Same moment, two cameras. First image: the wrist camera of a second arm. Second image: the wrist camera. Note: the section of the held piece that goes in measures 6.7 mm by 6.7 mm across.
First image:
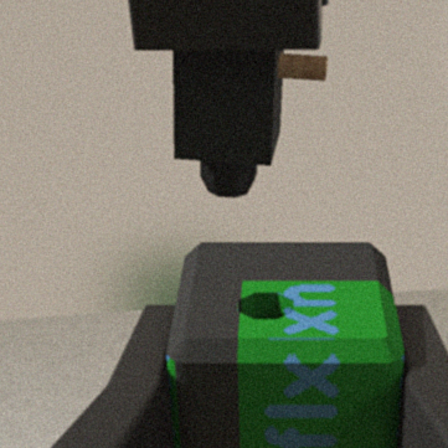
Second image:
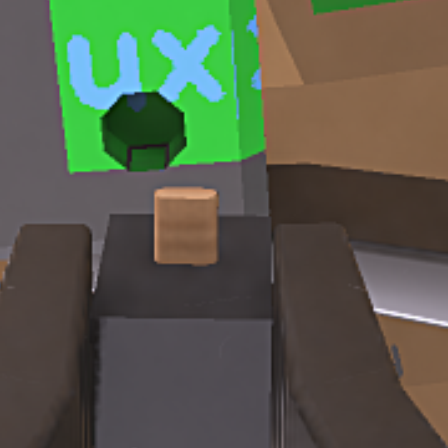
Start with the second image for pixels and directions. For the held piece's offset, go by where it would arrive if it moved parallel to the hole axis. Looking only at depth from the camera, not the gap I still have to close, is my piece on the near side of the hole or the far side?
It's on the far side.
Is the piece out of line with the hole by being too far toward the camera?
No
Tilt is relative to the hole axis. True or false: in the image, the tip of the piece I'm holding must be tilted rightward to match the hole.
False
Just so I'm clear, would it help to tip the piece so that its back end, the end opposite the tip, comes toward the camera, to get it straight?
No
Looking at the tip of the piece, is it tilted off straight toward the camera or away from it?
Away
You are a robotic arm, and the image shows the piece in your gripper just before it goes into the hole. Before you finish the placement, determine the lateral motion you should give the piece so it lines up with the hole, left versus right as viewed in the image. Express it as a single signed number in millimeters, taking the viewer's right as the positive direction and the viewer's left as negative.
-4.9 mm
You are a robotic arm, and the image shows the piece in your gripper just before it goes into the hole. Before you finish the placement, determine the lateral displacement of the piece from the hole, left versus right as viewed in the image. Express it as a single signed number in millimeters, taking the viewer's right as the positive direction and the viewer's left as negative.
+4.9 mm
